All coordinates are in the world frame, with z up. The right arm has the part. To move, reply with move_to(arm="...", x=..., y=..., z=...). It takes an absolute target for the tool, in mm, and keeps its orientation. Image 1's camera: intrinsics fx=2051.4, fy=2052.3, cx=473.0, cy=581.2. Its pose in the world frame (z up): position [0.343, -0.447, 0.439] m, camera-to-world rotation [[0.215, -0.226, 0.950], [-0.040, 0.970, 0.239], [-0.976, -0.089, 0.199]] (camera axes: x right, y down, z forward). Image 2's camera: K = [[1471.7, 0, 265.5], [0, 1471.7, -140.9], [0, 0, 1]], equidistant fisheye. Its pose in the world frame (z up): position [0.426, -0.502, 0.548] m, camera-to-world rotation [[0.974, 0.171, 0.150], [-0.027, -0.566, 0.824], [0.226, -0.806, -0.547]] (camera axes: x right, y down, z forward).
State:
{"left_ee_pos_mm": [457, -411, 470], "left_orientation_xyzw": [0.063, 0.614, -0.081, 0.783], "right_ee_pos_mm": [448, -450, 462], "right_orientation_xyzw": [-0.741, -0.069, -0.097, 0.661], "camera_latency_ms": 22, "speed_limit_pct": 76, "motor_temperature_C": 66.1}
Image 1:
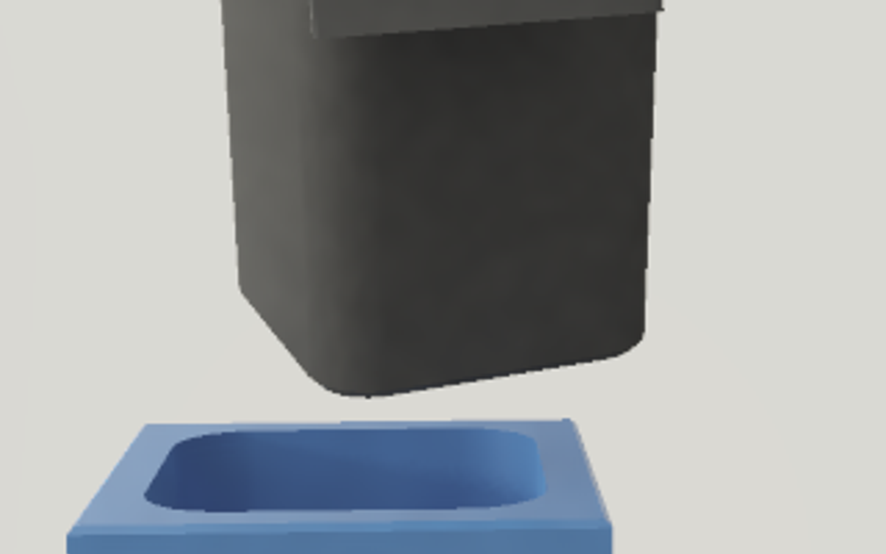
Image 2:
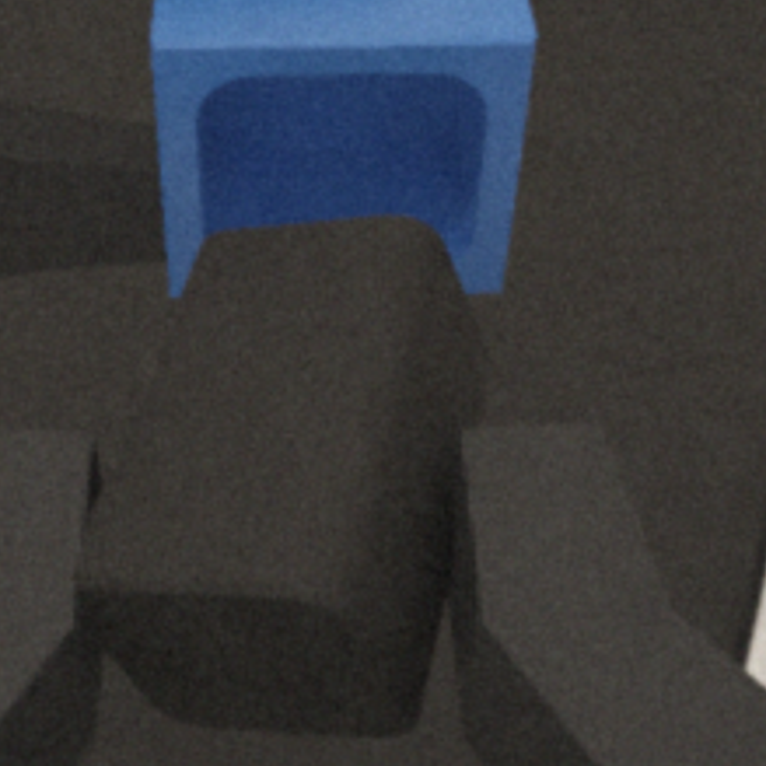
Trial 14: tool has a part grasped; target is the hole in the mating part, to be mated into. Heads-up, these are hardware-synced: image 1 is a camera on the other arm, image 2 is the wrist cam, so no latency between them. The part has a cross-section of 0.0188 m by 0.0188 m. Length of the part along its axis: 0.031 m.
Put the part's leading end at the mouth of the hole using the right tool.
move_to(arm="right", x=447, y=-441, z=466)
